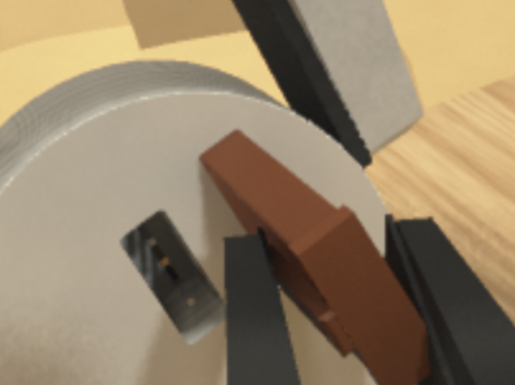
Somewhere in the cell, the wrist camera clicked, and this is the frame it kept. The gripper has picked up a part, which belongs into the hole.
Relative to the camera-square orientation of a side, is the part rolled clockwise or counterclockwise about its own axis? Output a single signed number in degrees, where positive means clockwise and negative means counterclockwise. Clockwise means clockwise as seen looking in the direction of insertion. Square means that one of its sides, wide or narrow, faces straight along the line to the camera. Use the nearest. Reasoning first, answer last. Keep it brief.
Across its tip, its midline runs from (230, 208) to (270, 178)
Square to the camera, that would run from (233, 212) to (266, 174)
So it's rolled about 13° clockwise
Answer: +13
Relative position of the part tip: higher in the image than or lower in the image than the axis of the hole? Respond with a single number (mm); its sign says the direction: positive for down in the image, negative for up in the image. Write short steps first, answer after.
Tip at (250, 193), hole at (175, 277)
Gap along the axis ≈ 0.2 mm
Pushed straight in, it lands at (249, 192)
Its miss has a component of 78.6 px up in the image
Scale that way ≈ 9.99 px/mm
Offset = 78.6 / 9.99 = 7.9 mm
Answer: -7.9
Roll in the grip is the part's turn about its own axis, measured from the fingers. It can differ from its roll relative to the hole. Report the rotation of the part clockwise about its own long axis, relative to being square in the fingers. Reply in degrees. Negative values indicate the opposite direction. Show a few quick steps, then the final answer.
Across its tip, its midline runs from (230, 208) to (270, 178)
Square in the fingers, that would run from (226, 197) to (273, 189)
So it's rolled about 28° counterclockwise
Answer: -28
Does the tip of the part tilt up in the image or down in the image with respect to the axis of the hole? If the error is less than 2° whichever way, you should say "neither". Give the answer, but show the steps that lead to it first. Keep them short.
Tip at (250, 193)
20 mm back along its center line: (329, 267)
If it were straight, that would be at (328, 266)
The difference has a component of 0.6 px down in the image
At about 11.84 px/mm, that's 0.6 / 11.84 = 0.1 mm
Its back end leans asin(0.1 / 20) = 0° that way
Answer: neither
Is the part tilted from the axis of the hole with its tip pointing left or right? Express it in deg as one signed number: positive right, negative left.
0
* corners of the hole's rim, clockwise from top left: (117, 240), (162, 207), (232, 313), (189, 347)
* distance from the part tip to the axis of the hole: 11.0 mm
